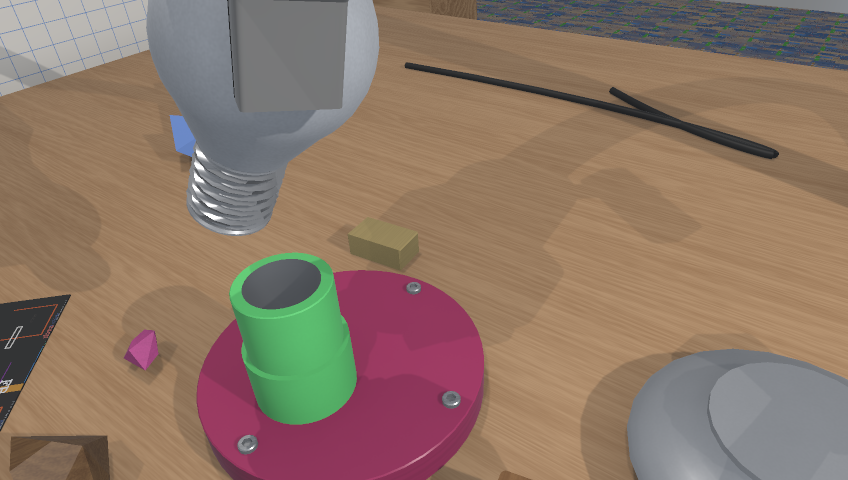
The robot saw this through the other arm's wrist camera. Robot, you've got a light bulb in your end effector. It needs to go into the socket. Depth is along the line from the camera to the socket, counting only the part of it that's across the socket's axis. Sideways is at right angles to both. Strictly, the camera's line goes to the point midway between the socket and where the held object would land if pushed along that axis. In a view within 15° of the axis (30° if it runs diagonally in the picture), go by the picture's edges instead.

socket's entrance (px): [281, 282]
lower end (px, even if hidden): [229, 207]
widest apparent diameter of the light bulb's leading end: 81 px
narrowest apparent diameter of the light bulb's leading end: 52 px
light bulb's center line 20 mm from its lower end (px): [241, 157]
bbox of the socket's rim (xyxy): [241, 259, 321, 309]
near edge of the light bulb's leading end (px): [232, 235]
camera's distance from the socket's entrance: 20.7 cm
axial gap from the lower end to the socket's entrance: 32.6 mm
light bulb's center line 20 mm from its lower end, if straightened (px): [212, 148]
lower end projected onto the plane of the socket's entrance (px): [253, 289]
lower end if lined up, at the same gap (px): [261, 201]
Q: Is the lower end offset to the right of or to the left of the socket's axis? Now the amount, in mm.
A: 9.6 mm left
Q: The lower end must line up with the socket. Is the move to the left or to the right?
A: right
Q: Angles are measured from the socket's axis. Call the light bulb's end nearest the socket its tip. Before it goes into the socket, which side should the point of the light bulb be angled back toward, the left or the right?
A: It should be angled back toward the right.
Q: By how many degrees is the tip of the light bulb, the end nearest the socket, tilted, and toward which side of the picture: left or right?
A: 20.3° to the left
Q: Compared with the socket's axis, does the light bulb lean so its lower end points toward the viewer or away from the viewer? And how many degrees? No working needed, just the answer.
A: 16.9 degrees away
